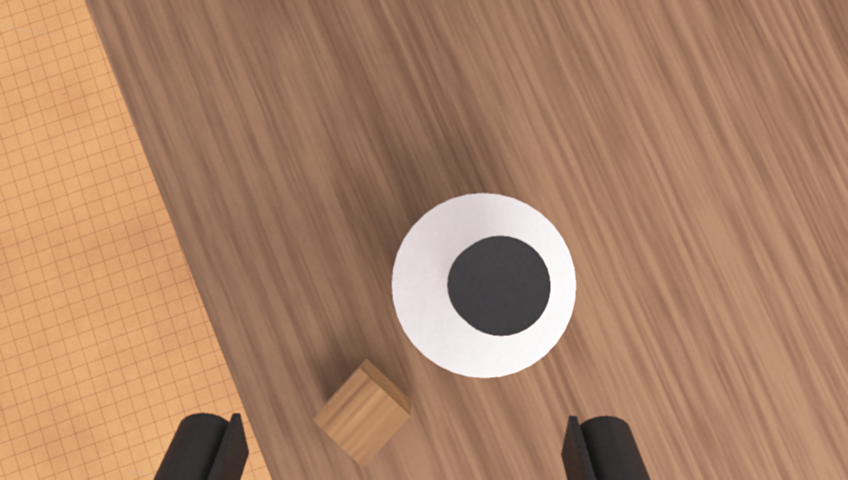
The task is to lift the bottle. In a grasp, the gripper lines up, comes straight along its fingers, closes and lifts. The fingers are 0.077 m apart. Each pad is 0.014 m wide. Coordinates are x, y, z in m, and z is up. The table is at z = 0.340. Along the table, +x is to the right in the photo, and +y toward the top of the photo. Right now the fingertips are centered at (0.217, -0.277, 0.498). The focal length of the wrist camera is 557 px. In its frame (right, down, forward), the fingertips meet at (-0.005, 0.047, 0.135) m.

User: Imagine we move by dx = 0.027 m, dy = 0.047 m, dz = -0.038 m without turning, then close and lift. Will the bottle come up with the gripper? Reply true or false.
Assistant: true
